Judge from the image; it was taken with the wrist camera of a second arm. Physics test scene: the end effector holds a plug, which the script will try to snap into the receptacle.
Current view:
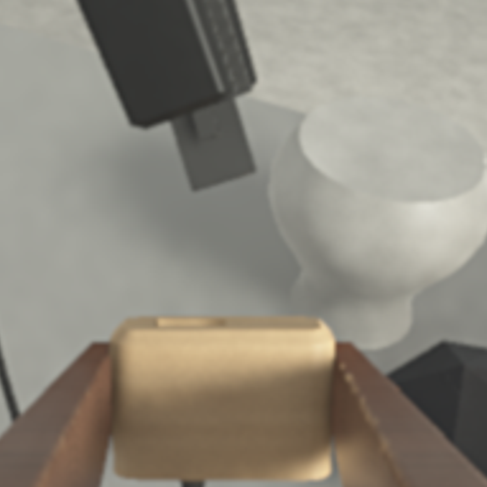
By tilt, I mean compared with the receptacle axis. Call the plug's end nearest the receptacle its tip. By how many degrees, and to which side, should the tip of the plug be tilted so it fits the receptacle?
17° to the left

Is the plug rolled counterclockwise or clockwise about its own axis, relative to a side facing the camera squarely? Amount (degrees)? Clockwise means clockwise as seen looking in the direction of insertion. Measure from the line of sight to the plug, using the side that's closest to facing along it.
Clockwise, 2°

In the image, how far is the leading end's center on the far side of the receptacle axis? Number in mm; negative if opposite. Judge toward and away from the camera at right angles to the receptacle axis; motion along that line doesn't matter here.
-0.2

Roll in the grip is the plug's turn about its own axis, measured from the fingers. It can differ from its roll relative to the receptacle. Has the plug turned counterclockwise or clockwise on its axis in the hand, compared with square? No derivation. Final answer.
Counterclockwise

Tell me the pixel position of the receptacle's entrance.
(191, 322)

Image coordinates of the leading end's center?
(225, 182)

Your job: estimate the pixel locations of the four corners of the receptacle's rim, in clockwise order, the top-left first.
(158, 318), (226, 318), (226, 326), (155, 326)

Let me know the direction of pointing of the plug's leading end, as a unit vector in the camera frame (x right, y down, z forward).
[0.30, 0.94, 0.16]

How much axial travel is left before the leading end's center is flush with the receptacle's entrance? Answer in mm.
22.4 mm

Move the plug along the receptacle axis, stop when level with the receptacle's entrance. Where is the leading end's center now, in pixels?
(225, 322)

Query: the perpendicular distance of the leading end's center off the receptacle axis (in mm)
5.4 mm

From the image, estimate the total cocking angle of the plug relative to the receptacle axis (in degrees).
18°
